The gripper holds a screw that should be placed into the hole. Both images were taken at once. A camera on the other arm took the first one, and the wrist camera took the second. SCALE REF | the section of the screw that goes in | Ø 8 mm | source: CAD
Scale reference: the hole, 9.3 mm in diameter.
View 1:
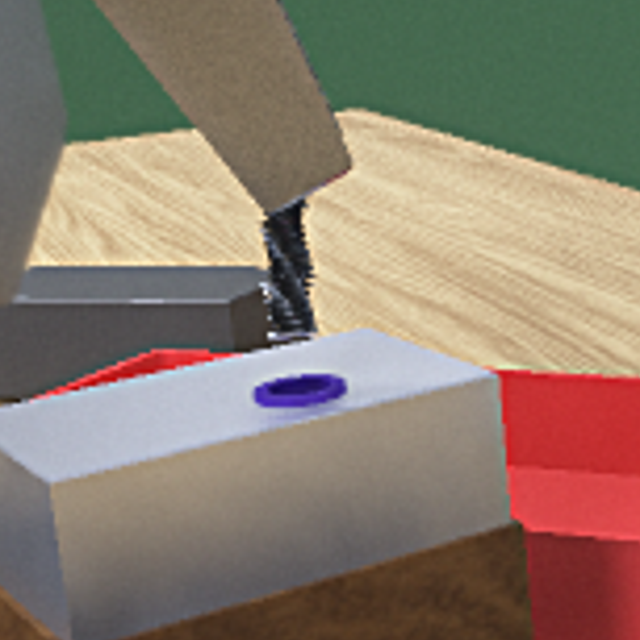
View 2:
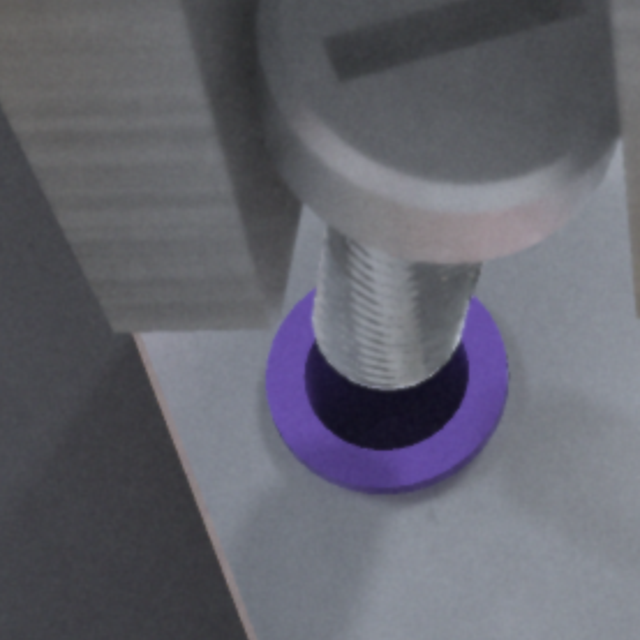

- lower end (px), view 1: x=293, y=335
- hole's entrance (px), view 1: x=299, y=386
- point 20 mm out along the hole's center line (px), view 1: x=284, y=255
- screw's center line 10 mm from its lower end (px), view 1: x=288, y=268
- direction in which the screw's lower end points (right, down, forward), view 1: [0.07, 1.00, 0.06]
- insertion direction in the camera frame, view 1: [0.07, 0.97, 0.23]
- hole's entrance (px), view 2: x=387, y=373
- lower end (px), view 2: x=386, y=322
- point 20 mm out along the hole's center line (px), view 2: x=348, y=225
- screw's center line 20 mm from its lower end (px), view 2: x=422, y=170
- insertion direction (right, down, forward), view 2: [-0.07, 0.38, 0.92]
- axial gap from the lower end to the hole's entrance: 7.7 mm
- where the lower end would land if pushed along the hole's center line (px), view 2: x=398, y=373
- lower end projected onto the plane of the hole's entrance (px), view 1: x=299, y=385
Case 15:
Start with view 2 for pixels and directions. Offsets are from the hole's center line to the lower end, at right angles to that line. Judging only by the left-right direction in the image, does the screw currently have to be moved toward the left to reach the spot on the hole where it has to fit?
Yes
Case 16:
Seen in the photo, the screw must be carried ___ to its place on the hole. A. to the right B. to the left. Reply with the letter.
B
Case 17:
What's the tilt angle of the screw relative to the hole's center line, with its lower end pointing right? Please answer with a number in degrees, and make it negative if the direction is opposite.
-9
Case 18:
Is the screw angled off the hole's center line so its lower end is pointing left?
yes
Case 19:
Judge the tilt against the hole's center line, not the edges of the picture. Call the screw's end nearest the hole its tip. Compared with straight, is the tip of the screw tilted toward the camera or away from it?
The tip is tilted 4° away from the camera.
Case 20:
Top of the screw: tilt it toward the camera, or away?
Away
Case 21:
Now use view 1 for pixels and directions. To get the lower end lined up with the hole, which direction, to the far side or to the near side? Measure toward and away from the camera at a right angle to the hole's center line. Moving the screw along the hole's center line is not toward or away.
near side
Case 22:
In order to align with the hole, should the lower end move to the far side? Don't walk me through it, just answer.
no
